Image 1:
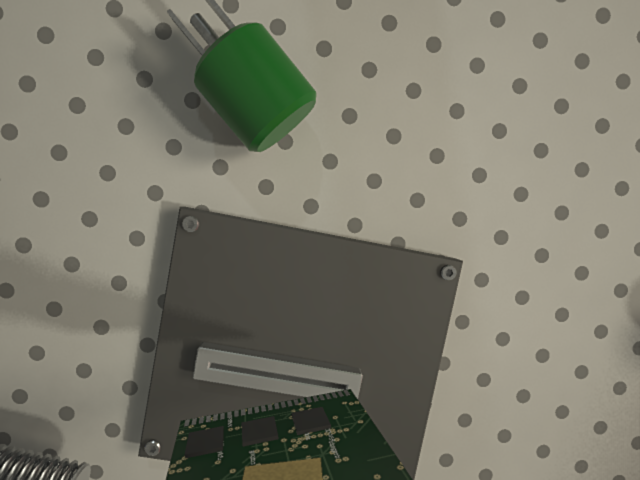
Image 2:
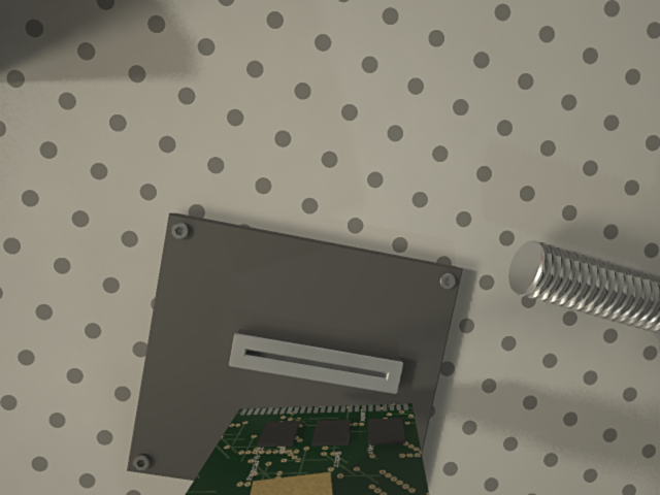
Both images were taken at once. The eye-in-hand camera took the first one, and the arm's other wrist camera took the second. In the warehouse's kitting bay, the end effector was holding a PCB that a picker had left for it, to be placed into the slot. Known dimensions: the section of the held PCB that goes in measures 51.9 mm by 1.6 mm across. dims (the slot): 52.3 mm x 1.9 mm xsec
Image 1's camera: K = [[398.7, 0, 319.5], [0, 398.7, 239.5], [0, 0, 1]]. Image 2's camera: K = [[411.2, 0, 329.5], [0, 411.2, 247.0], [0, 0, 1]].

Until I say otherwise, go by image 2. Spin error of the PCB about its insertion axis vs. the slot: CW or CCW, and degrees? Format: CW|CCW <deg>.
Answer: CCW 16.0

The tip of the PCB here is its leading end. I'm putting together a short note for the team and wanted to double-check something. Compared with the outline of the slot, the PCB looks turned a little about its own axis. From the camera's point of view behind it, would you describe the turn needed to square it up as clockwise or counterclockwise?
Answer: Clockwise

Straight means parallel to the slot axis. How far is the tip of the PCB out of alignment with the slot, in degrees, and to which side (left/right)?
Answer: 9.2 degrees, right

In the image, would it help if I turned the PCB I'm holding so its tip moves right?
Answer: No

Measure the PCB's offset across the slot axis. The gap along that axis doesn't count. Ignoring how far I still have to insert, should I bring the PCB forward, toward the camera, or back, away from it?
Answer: I should bring it forward.

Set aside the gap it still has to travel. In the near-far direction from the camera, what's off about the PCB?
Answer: It's too far from the camera.

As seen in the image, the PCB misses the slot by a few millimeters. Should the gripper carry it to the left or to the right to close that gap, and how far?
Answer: To the left, 1 mm

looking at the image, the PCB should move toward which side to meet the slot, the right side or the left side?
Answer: the left side

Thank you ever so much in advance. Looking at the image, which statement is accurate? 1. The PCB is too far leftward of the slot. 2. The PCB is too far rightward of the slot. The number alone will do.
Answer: 2
